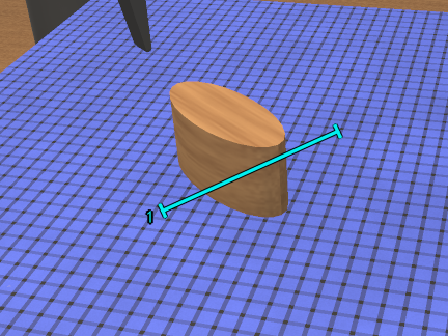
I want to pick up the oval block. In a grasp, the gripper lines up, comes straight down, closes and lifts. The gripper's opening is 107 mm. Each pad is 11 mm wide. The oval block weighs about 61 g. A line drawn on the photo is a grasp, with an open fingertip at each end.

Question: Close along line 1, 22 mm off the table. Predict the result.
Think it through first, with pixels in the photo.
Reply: Open fingertips: (162, 210) and (337, 131)
Way in: clear.
The fingers overlap it by 19 mm from their tips.
Width at the pads: 29 mm
Once gripped, the pads press on it about 20° from head-on.
Weight: about 61 g
Center of mass: (227, 146), 29 mm horizontally from the middle of where it's gripped
The pads can hold that.
Answer: It's held firmly, and lifts cleanly.
